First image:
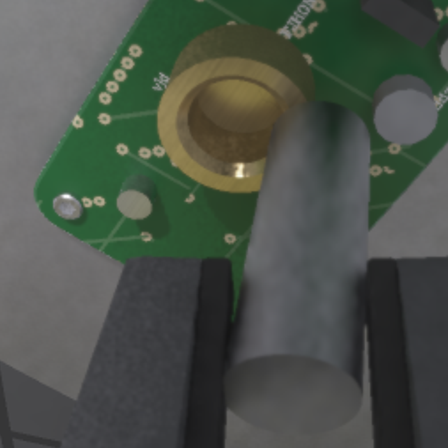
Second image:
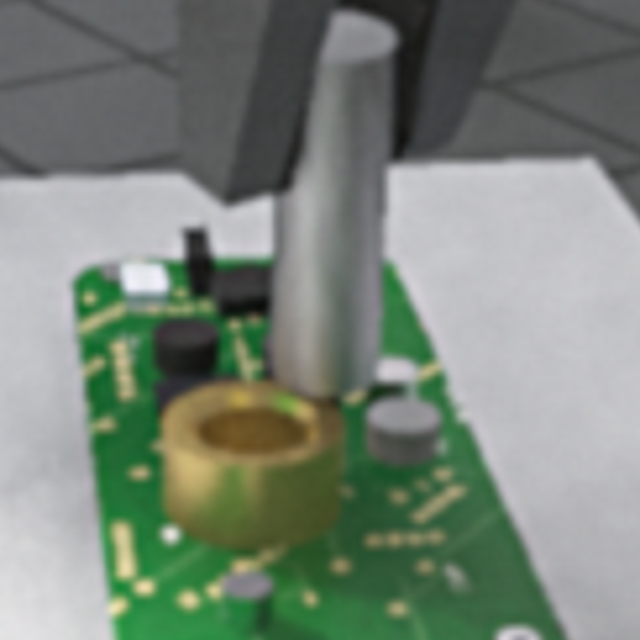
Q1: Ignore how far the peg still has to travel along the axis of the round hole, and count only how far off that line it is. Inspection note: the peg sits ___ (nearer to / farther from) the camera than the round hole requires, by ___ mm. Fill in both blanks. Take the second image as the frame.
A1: Farther from, 6.5 mm

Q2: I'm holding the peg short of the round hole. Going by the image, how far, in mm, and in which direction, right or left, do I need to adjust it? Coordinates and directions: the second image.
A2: 7.1 mm, left

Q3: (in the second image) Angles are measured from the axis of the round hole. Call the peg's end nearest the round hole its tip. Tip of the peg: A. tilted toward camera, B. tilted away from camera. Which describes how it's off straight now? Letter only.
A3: B

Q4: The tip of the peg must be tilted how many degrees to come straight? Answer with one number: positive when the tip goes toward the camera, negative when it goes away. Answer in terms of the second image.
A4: +5°
